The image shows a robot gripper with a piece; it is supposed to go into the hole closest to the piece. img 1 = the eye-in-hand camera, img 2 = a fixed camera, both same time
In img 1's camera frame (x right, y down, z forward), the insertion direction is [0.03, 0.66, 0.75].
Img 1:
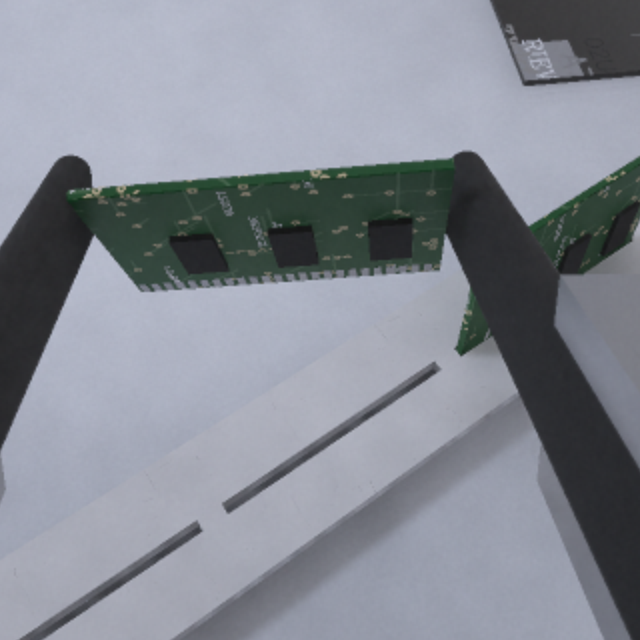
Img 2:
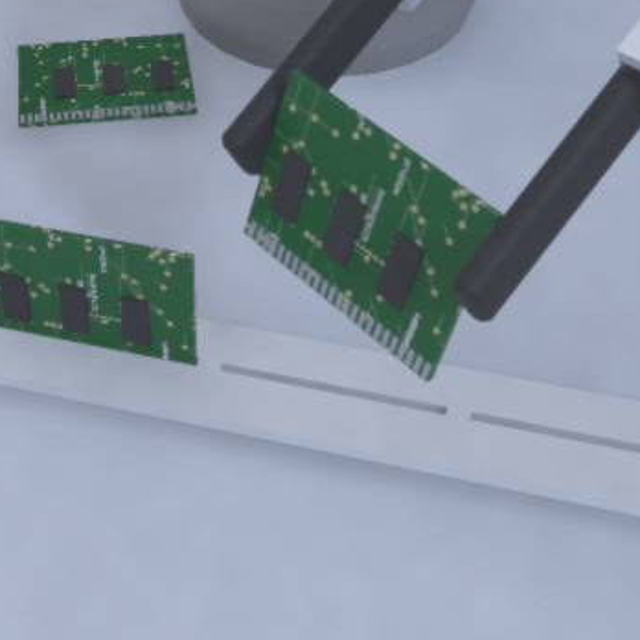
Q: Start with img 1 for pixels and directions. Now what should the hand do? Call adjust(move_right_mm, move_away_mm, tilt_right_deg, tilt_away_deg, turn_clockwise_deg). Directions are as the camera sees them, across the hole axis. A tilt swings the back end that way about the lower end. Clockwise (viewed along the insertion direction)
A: adjust(8.0, -9.8, 4, 14, -32)
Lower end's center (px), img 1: [288, 277]
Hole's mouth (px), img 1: [336, 433]
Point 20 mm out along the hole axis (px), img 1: [338, 385]
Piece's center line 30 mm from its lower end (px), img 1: [265, 205]
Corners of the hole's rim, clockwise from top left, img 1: [221, 503], [434, 361], [441, 369], [227, 514]
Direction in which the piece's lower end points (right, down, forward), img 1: [0.11, 0.45, 0.89]
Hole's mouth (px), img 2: [331, 388]
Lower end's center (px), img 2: [333, 303]
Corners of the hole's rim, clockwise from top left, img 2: [221, 362], [447, 406], [445, 415], [218, 370]
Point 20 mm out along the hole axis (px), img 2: [335, 324]
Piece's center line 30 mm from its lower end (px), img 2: [379, 175]
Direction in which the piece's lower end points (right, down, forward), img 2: [-0.22, 0.80, 0.56]
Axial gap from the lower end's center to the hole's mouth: 38.8 mm
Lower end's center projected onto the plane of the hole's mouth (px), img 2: [324, 433]
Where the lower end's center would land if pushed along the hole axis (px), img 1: [294, 385]
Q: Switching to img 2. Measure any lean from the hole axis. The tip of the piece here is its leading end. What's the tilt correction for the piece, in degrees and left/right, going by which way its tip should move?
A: 12.8° right
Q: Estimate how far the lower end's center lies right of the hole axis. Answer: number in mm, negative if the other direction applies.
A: -0.8
